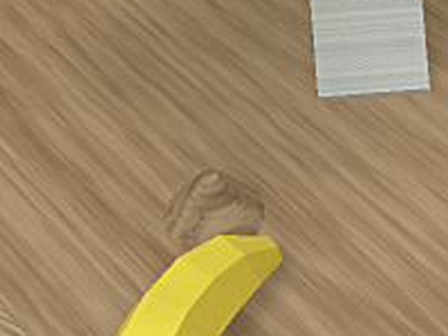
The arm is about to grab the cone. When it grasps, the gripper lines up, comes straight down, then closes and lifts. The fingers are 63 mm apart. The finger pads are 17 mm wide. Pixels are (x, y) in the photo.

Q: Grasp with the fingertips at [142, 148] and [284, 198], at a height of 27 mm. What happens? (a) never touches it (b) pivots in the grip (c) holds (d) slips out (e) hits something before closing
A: a
